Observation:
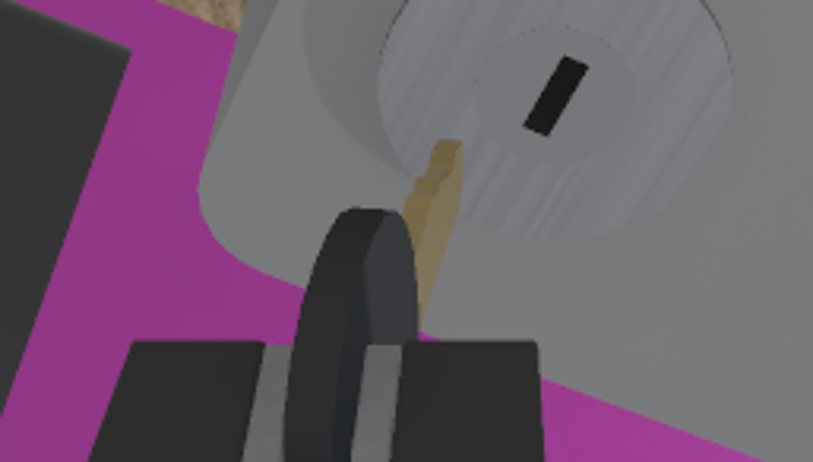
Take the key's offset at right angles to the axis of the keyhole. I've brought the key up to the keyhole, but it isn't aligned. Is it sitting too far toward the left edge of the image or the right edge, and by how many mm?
The left edge, 8 mm
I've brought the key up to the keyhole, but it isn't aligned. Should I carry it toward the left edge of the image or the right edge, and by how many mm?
The right edge, 8 mm
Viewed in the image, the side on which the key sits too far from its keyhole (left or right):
Left
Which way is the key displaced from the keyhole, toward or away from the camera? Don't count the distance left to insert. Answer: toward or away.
away
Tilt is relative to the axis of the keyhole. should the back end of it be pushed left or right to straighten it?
right
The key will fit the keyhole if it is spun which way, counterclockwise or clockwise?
clockwise
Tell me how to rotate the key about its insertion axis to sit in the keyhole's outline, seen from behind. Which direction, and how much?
Clockwise, 27 degrees
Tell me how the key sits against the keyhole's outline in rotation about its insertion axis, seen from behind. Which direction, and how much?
Counterclockwise, 27 degrees
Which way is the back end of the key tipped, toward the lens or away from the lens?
Toward the lens
